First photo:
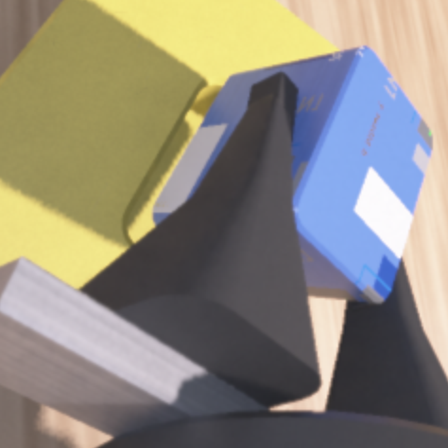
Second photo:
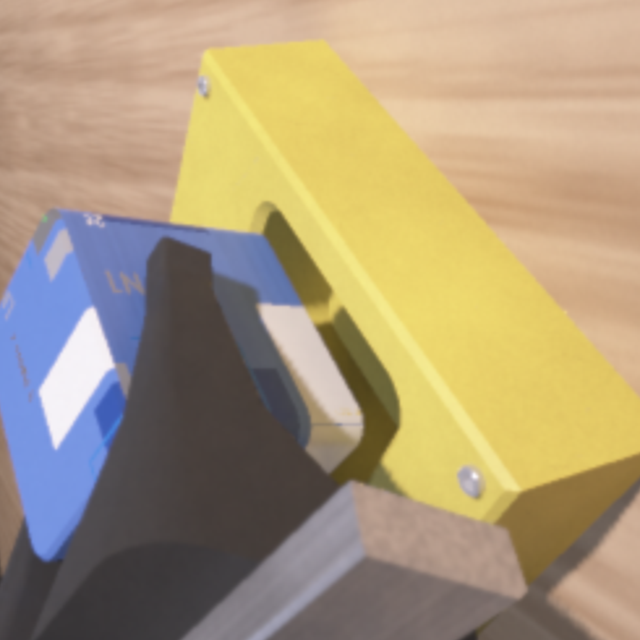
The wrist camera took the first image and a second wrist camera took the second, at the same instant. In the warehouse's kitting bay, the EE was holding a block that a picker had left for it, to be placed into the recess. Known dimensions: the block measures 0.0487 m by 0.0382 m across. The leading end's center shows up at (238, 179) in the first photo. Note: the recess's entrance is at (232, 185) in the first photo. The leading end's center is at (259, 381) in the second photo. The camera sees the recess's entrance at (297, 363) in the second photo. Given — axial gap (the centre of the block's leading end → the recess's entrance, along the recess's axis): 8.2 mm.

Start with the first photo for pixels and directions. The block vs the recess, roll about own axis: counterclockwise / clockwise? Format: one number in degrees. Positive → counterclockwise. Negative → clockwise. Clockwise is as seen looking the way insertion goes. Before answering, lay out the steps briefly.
Across its leading end, its midline runs from (198, 257) to (272, 112)
Matched to the recess, that would run from (200, 259) to (270, 110)
So it's rolled about 2° clockwise
So: -2
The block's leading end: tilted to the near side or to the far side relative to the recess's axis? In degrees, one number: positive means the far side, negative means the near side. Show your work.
Leading end at (238, 179)
30 mm back along its center line: (323, 173)
If it were straight, that would be at (296, 155)
The difference has a component of 22.5 px to the far side
At about 3.48 px/mm, that's 22.5 / 3.48 = 6.5 mm
Its rear end leans asin(6.5 / 30) = 13° that way, so its leading end points to the near side
So: -13
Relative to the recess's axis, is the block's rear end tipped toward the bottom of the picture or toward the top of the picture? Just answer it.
down
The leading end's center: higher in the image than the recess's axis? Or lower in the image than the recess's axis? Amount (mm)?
higher, 1.1 mm
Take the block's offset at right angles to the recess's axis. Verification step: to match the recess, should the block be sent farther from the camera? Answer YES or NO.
YES
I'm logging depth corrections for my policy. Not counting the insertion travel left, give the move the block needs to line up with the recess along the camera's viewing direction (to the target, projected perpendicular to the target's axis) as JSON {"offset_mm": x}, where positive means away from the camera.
{"offset_mm": 1.9}
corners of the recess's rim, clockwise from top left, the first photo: (211, 74), (319, 148), (254, 306), (120, 234)
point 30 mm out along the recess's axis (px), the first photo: (286, 164)
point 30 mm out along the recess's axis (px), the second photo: (155, 395)
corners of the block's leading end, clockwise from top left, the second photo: (260, 229), (369, 430), (259, 539), (178, 345)
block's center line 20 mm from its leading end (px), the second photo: (173, 380)
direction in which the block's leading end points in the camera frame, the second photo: [0.85, 0.08, 0.53]
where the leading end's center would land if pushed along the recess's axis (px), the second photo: (296, 372)
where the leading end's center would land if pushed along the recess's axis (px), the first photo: (225, 184)
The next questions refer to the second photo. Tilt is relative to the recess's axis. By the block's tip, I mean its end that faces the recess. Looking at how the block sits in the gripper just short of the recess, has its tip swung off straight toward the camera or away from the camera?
Its tip has swung 15° away from the camera.
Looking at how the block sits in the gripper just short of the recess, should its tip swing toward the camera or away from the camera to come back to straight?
Its tip should swing 15° toward the camera.
